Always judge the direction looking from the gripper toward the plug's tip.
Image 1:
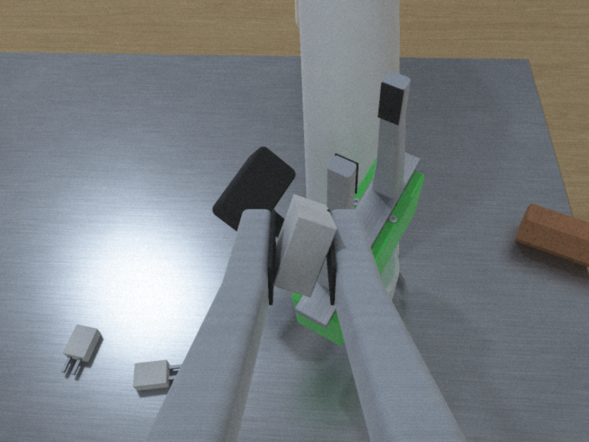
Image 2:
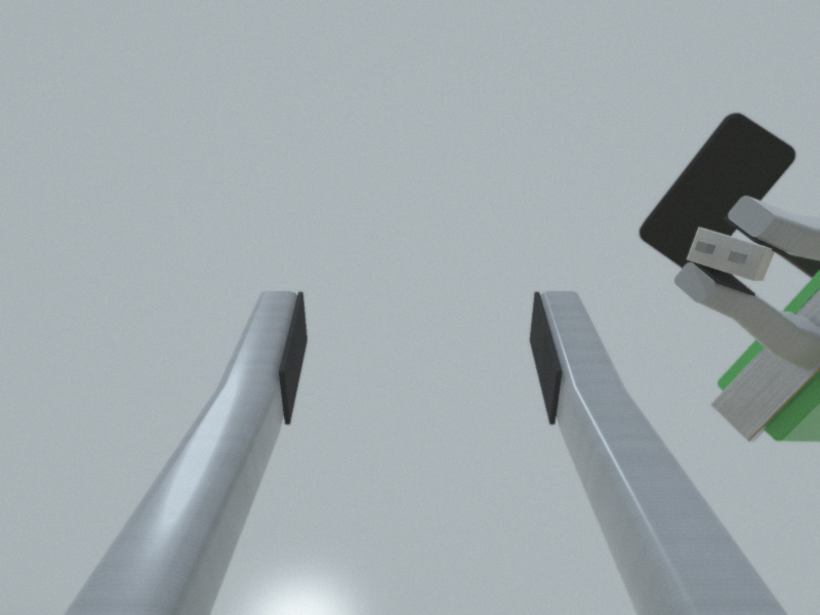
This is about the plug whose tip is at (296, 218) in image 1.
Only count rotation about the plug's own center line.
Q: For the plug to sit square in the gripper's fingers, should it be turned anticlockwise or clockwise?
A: Anticlockwise
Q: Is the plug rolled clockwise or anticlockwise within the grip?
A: Clockwise
